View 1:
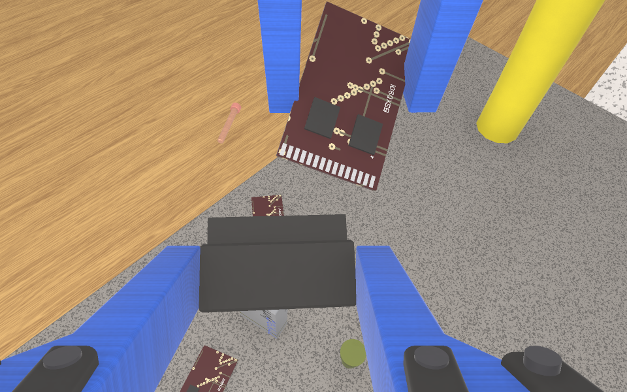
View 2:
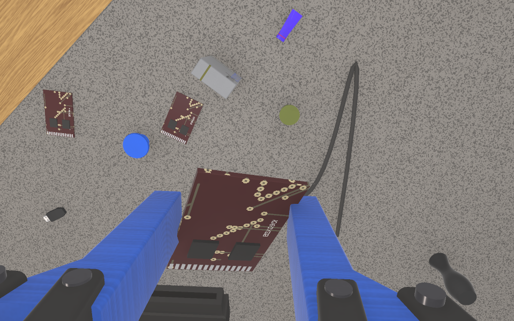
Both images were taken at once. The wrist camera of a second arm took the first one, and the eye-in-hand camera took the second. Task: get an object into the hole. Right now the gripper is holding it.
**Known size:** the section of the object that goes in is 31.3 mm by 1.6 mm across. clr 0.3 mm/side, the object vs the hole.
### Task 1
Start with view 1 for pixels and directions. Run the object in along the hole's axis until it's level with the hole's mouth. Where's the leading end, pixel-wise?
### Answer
(329, 218)
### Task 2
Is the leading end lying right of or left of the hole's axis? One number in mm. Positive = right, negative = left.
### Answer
+14.3
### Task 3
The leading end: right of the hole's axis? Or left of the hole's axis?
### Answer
right
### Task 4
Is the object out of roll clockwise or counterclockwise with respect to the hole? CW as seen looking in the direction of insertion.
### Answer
counterclockwise
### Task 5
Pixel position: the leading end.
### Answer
(327, 173)
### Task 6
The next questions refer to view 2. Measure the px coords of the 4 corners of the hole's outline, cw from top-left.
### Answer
(133, 289), (216, 292), (215, 298), (131, 294)
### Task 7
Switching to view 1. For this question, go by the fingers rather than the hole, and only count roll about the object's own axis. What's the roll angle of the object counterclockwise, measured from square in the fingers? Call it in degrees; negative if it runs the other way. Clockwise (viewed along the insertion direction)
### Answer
+10
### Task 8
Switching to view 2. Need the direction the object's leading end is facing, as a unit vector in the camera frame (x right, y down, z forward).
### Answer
[-0.32, 0.68, 0.66]
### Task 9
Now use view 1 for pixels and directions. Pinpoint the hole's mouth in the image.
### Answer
(277, 217)
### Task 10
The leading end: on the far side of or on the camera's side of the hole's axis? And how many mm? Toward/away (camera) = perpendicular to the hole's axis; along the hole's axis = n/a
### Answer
far side, 4.1 mm
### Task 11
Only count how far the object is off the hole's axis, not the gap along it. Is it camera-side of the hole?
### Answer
No.
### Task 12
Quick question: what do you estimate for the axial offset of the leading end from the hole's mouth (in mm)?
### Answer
13.2 mm
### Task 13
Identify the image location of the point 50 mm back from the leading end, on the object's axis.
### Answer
(371, 24)
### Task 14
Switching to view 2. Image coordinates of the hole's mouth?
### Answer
(174, 293)
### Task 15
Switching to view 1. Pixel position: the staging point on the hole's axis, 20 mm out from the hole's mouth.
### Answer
(276, 148)
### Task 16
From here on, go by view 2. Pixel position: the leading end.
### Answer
(210, 268)
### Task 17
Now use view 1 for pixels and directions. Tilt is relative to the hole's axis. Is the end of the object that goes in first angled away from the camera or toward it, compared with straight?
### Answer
away
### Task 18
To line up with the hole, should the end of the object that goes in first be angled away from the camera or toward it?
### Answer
toward
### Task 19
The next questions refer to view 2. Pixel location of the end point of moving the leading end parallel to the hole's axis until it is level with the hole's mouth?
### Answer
(213, 287)
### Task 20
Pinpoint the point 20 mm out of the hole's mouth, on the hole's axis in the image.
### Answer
(165, 264)
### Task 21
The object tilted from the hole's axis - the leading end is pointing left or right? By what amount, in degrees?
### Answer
left, 16°
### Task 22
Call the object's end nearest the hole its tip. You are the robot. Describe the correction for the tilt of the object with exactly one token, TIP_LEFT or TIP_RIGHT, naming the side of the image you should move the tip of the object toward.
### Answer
TIP_RIGHT
